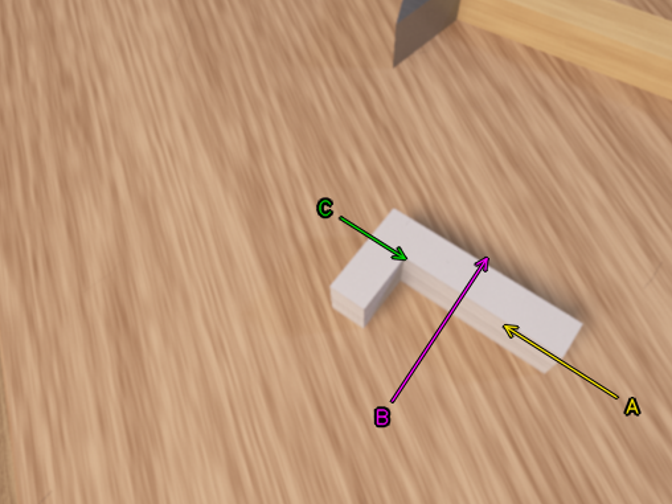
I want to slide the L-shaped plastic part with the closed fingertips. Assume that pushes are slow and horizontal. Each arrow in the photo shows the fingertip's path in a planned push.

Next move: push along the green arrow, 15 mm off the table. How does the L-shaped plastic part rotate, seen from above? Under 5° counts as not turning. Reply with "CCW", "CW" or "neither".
neither
